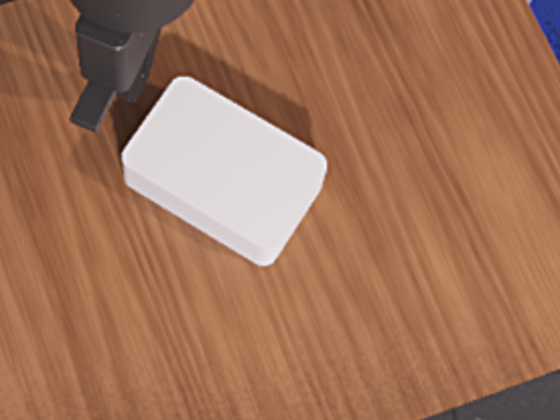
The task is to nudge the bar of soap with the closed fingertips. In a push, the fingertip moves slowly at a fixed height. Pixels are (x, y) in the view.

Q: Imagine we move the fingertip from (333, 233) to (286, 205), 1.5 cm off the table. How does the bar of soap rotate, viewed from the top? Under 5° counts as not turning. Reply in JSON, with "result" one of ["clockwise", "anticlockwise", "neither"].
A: {"result": "neither"}
